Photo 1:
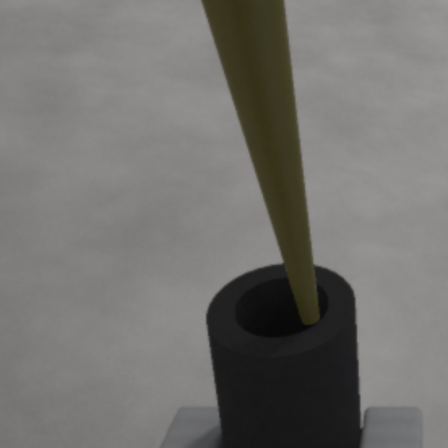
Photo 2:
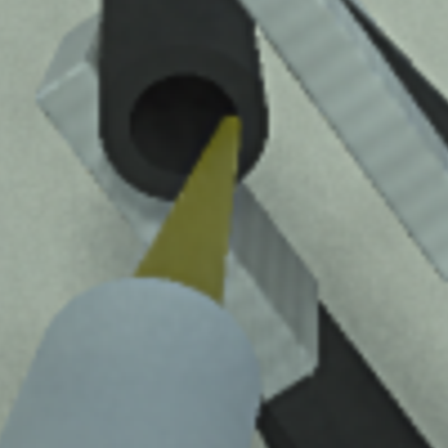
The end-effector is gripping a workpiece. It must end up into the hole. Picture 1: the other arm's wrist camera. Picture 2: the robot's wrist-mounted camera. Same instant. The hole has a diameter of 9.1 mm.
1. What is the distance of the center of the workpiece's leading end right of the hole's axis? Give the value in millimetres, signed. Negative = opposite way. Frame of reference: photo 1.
3

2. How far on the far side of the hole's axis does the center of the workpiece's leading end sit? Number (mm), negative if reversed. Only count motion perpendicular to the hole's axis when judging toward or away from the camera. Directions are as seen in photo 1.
-3

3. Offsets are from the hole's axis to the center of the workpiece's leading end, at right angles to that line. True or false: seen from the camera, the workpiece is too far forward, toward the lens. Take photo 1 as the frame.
True

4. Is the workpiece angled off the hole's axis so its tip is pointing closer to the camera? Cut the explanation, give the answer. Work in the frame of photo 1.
yes

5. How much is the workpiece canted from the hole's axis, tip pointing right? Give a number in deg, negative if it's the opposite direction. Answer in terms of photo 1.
6.4

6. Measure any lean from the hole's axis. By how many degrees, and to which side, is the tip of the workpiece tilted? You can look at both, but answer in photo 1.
6.4° to the right
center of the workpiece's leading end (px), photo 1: (310, 319)
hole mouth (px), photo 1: (281, 306)
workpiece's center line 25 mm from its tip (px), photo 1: (257, 64)
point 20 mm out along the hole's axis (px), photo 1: (264, 118)
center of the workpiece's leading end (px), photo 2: (231, 125)
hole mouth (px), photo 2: (183, 124)
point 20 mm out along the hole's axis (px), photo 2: (191, 231)
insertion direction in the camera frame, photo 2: [-0.06, -0.34, 0.94]
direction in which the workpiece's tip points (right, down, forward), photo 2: [0.12, -0.33, 0.94]
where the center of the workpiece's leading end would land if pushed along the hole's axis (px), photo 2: (231, 124)
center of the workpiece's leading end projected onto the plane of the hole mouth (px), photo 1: (311, 321)
